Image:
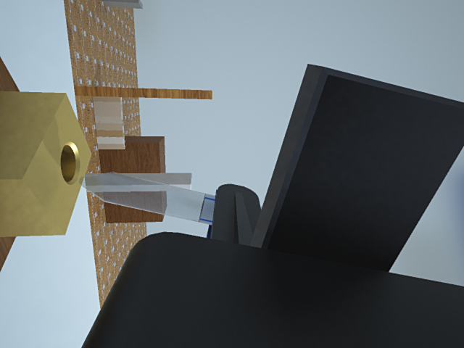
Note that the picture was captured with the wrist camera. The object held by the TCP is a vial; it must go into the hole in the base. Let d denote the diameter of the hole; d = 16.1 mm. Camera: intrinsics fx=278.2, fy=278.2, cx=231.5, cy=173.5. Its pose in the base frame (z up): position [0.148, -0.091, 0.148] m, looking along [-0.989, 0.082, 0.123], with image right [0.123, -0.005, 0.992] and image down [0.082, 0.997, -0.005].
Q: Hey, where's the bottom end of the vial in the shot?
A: (80, 180)
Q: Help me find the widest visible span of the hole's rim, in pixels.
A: 37 px
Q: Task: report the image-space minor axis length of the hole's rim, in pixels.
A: 17 px
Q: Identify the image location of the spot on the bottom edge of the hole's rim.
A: (71, 181)
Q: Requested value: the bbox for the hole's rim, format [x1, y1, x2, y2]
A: [62, 144, 78, 181]
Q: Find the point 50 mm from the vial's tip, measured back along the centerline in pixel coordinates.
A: (197, 206)
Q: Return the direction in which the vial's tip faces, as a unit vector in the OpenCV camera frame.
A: [-0.96, -0.23, -0.13]
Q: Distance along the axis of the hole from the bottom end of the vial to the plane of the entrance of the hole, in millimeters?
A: 6.0 mm
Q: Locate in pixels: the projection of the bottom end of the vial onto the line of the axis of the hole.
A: (85, 163)
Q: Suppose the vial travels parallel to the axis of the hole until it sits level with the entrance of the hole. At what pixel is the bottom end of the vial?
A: (65, 180)
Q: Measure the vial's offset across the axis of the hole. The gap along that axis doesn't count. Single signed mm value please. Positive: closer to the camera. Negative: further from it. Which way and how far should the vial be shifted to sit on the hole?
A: -5.4
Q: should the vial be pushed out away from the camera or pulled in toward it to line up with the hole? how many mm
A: pushed out away from the camera, 5.4 mm
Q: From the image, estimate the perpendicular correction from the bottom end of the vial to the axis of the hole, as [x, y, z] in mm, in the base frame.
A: [-5.9, -6.9, 0.0]
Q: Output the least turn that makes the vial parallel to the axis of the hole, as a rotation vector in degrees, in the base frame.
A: [14, -1, 0]
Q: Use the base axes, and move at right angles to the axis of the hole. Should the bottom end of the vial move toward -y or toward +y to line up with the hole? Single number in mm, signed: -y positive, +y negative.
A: 6.9
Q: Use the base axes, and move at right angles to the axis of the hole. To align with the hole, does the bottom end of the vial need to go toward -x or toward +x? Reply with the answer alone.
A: -x
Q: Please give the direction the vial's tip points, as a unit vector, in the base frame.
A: [-0.01, -0.24, -0.97]
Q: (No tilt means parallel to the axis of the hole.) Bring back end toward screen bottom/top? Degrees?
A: Toward screen top, 14°
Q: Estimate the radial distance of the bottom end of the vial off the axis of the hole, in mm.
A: 9.0 mm
